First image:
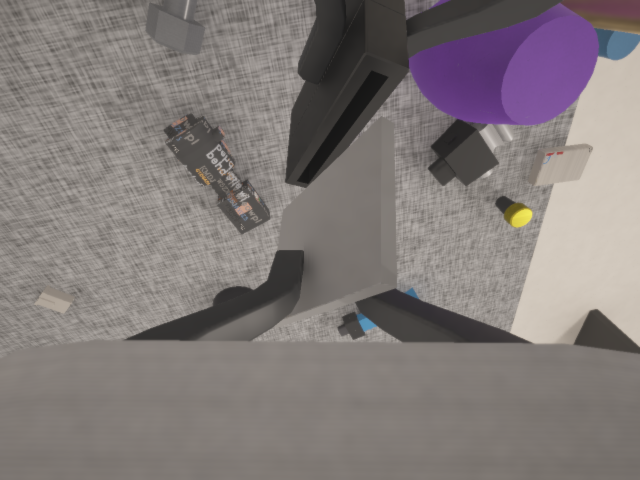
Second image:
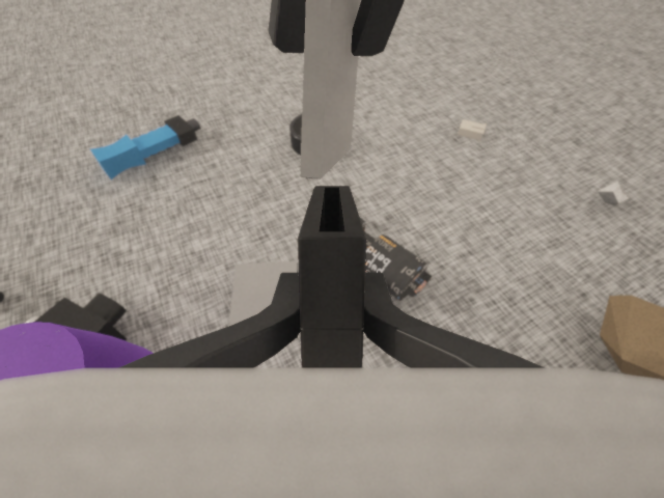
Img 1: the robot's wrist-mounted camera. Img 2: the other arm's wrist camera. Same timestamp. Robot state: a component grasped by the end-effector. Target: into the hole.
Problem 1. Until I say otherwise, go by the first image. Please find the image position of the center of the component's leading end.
[327, 174]
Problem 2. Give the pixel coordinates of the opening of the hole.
[332, 140]
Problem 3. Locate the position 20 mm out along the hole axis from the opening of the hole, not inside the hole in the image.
[330, 198]
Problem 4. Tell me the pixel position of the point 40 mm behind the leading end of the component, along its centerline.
[316, 302]
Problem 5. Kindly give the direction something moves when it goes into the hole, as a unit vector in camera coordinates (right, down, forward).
[0.04, -0.93, 0.36]
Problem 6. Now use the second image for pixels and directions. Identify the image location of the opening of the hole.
[332, 203]
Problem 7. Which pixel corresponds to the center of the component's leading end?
[332, 159]
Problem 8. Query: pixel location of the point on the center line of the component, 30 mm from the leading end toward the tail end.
[341, 23]
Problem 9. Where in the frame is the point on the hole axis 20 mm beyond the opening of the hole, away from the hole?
[332, 120]
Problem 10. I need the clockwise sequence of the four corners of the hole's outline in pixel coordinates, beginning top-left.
[324, 187], [339, 187], [345, 231], [318, 231]
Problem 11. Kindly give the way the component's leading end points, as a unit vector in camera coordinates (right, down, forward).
[-0.07, 0.93, 0.37]
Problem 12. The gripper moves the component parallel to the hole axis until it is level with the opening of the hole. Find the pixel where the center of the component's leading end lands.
[332, 201]
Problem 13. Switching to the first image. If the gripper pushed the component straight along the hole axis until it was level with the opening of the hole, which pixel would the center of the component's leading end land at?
[328, 145]
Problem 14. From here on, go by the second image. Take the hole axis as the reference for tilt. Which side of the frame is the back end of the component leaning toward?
Right
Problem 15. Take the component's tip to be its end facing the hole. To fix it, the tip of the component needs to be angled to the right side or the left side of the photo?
It needs to be angled to the right side.
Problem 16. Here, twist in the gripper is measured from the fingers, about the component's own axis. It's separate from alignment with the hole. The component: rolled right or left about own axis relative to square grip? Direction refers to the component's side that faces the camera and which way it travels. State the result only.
left
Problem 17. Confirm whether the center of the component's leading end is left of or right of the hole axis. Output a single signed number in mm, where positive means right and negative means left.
0.1
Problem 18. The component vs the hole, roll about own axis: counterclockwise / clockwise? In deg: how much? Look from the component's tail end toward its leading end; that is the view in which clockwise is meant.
clockwise, 8.4°
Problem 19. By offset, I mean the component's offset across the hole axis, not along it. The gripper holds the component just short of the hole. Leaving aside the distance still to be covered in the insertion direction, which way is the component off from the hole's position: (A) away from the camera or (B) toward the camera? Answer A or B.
A
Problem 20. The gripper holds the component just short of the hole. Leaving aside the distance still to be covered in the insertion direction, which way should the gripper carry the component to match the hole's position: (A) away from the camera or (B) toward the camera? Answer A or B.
B
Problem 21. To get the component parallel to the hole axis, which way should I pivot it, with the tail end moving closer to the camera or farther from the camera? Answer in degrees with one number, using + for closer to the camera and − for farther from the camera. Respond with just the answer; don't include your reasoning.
-3.6
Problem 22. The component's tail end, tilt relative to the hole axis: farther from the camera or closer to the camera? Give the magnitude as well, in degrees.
closer, 3.6°
